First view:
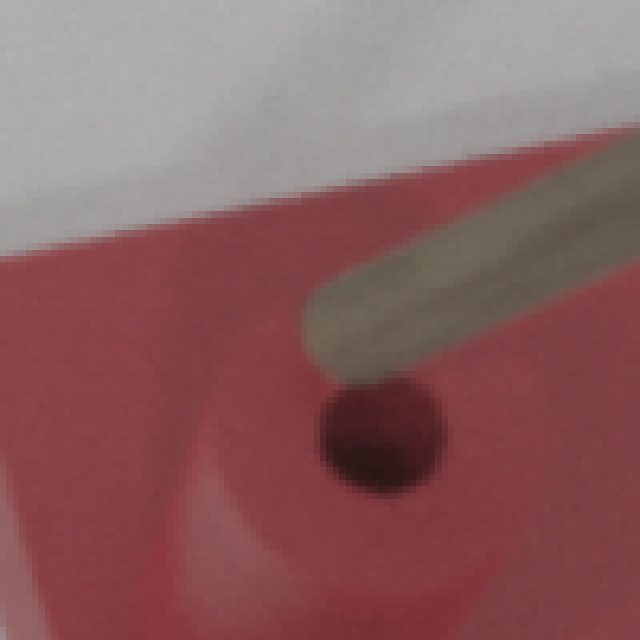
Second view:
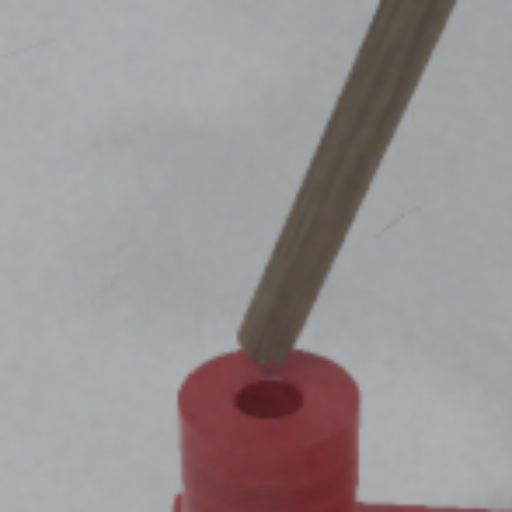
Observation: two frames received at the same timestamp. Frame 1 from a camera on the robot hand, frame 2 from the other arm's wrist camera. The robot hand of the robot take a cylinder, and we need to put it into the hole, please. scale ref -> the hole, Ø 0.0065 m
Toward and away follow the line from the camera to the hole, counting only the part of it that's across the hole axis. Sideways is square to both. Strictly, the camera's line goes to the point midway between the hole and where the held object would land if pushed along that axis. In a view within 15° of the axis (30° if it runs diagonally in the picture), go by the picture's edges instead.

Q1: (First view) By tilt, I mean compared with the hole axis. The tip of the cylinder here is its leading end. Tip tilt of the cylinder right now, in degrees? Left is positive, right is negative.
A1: +20.4°
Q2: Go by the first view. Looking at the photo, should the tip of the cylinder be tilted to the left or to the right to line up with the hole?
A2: To the right.
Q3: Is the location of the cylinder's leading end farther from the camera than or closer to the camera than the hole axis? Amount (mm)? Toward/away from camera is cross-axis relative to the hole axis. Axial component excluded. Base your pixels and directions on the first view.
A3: farther, 2.8 mm
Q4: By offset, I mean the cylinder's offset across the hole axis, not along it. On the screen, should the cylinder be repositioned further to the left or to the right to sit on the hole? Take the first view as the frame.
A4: It should be repositioned further to the right.
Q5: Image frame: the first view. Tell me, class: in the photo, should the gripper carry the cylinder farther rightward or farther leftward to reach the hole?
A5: It should carry it farther rightward.
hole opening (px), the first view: (384, 431)
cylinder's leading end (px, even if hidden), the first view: (343, 336)
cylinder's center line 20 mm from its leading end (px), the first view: (561, 232)
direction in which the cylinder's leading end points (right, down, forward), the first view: [-0.67, 0.26, 0.70]
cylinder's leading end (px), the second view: (261, 348)
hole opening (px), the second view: (269, 396)
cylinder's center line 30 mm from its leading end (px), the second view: (374, 98)
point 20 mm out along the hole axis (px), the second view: (266, 206)
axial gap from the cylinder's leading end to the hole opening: 2.3 mm
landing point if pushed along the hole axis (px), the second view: (262, 368)
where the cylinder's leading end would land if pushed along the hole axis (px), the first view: (336, 350)
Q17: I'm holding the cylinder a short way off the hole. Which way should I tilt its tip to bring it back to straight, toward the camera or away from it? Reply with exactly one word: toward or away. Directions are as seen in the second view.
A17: toward
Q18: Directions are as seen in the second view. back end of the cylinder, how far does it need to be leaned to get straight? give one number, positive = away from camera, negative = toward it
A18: +11.0°
